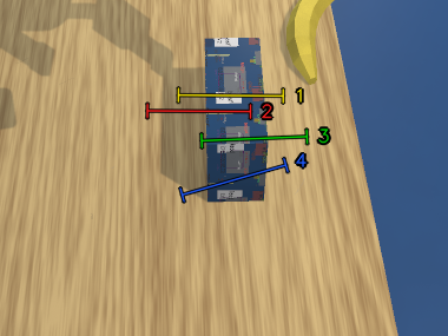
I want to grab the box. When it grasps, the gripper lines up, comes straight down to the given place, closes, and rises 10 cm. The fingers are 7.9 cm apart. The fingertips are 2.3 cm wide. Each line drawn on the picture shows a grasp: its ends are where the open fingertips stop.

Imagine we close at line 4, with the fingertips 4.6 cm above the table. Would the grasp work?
No.
